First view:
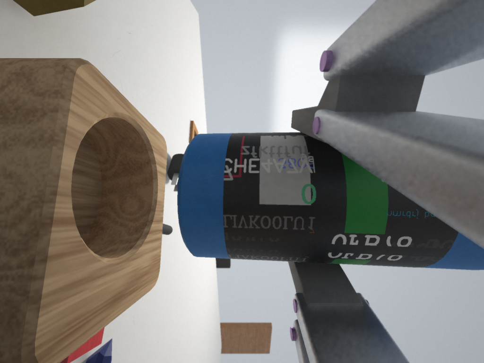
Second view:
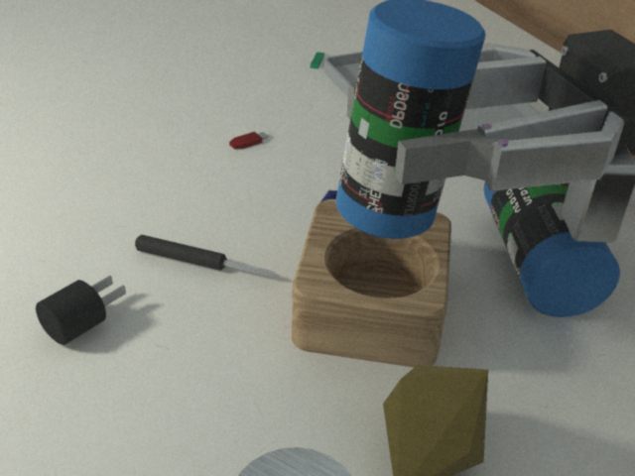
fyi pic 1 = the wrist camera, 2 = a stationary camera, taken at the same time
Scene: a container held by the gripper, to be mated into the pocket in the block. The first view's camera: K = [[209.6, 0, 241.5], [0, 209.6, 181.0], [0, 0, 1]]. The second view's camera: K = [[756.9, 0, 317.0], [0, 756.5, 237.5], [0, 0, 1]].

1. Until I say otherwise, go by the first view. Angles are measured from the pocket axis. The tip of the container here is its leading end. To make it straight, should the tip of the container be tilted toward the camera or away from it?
The tip should be tilted 5.7° toward the camera.
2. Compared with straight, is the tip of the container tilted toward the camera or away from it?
The tip is tilted 5.7° away from the camera.
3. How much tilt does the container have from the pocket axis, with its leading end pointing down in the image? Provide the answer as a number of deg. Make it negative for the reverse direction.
-0.8
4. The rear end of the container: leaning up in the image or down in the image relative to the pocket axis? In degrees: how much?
0.8° down
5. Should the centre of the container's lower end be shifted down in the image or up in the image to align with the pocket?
up
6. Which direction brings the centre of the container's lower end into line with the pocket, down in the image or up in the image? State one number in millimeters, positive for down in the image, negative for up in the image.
-3.2
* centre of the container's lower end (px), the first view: (199, 194)
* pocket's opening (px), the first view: (129, 187)
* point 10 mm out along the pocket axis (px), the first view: (151, 187)
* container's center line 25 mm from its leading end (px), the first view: (253, 195)
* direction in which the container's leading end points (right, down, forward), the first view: [-0.99, -0.01, 0.10]
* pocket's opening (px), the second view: (381, 259)
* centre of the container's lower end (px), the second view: (384, 210)
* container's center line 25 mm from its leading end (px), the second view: (393, 172)
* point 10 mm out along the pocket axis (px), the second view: (383, 245)
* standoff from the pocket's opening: 32.2 mm
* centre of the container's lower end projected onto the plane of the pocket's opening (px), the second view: (379, 255)
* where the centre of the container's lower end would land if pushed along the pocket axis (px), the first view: (130, 194)
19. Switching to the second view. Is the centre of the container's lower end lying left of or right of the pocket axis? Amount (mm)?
1.3 mm left
